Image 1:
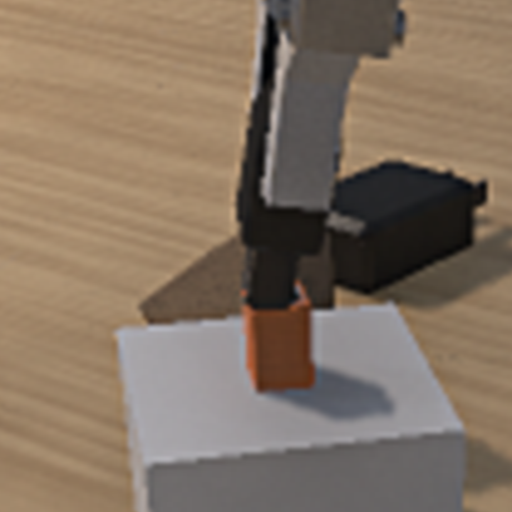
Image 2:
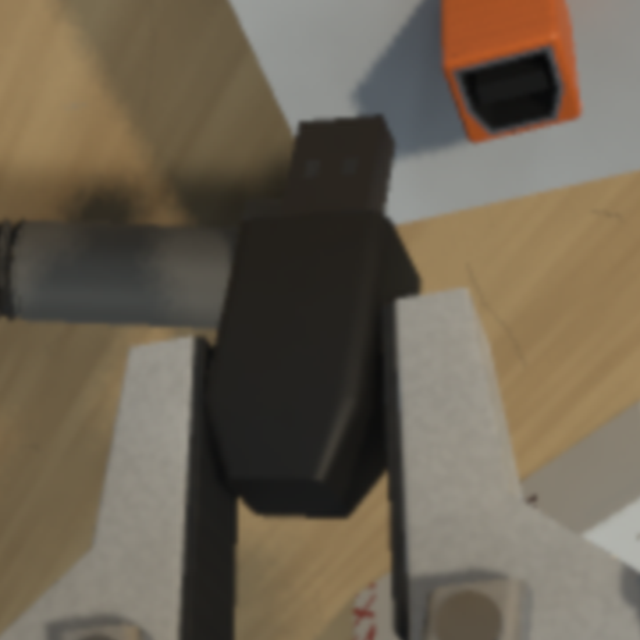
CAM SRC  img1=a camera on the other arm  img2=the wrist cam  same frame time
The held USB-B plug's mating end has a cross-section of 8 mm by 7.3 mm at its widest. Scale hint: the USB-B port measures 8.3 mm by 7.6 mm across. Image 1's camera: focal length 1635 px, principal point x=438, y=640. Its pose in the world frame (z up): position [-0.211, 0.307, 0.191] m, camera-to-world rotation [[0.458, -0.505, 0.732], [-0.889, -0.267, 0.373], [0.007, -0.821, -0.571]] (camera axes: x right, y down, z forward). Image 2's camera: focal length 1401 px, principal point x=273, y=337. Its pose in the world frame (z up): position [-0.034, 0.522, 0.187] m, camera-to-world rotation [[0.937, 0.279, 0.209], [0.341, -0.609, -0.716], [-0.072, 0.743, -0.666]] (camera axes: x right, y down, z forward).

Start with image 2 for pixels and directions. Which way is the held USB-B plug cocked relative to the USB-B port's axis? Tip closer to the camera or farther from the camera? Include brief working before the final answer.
If it were straight, the held USB-B plug would be seen about 40° from end-on
It's seen about 54° from end-on
Its rear end leans 54 - 40 = 14° farther from the camera, so its tip points closer to the camera
Final answer: Closer
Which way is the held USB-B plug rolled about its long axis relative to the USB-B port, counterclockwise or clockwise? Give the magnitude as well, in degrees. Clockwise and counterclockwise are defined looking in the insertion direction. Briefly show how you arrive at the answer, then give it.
Across its tip, its midline runs from x=311, y=143 to x=394, y=137
Matched to the USB-B port, that would run from x=312, y=144 to x=393, y=135
So it's rolled about 3° clockwise
Final answer: 3 degrees clockwise
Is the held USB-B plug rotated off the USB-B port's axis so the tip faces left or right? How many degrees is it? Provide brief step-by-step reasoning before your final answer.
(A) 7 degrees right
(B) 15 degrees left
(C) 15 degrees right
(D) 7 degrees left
Tip at x=352, y=140
30 mm back along its center line: x=299, y=434
If it were straight, that would be at x=338, y=391
The difference has a component of 45.1 px left
At about 12.5 px/mm, that's 45.1 / 12.5 = 3.6 mm
Its rear end leans asin(3.6 / 30) = 7° that way, so its tip points right
Final answer: A
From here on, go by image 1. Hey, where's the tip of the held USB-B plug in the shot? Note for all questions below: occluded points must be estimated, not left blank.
x=265, y=297
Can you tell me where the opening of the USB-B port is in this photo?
x=276, y=295
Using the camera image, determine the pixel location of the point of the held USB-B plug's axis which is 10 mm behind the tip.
x=275, y=242
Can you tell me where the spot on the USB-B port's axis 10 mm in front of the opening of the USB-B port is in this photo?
x=273, y=239
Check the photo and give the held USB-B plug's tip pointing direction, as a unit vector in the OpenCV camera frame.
[-0.23, 0.72, 0.66]
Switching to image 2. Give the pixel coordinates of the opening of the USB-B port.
x=512, y=93
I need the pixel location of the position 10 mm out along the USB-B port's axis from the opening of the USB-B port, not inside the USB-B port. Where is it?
x=517, y=163
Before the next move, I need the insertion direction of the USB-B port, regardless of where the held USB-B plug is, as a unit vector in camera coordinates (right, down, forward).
[0.07, -0.74, 0.67]
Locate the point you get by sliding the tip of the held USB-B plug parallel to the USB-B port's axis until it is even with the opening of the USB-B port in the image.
x=354, y=99
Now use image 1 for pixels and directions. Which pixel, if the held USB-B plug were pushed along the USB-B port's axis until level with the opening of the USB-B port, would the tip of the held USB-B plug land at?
x=267, y=332
